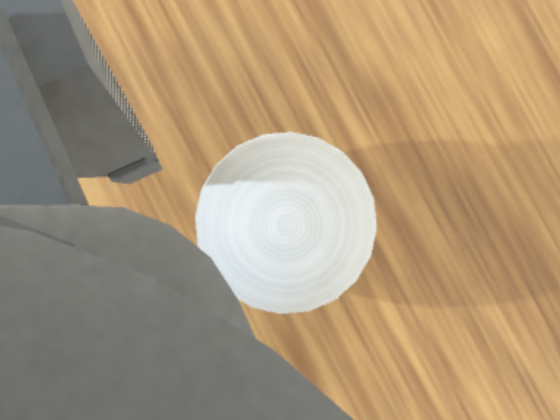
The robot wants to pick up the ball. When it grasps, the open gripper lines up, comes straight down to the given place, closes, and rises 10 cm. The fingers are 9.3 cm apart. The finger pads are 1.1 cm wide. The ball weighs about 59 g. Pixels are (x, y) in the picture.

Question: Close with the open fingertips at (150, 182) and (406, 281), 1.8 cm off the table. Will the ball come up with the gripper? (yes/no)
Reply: yes
